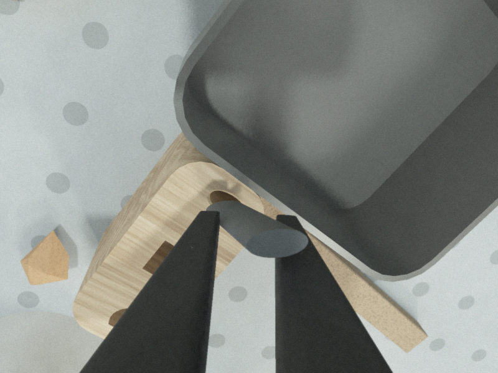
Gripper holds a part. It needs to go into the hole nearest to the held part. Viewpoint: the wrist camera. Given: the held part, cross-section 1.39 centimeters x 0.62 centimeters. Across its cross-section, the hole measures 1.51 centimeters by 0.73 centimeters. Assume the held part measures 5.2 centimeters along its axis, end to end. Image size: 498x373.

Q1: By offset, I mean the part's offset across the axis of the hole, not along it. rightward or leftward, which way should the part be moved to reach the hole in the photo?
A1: rightward
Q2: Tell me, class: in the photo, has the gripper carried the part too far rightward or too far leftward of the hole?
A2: It has carried it too far leftward.
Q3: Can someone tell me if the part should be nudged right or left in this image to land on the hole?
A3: It should be nudged right.
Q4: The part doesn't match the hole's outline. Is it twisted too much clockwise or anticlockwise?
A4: anticlockwise
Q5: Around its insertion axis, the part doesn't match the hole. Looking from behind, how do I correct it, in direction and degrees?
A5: Clockwise by 37°
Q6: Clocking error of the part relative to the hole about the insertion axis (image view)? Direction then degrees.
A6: CCW 37 deg
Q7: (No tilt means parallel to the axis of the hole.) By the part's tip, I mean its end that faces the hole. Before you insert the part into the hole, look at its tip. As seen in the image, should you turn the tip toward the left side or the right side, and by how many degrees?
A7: The right side, 11 degrees
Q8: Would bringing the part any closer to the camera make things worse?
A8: Yes
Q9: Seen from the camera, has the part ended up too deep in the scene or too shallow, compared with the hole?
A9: Too shallow
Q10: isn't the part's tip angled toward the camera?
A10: no
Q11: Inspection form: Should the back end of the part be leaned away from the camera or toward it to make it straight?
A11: The back end should be leaned 16° away from the camera.
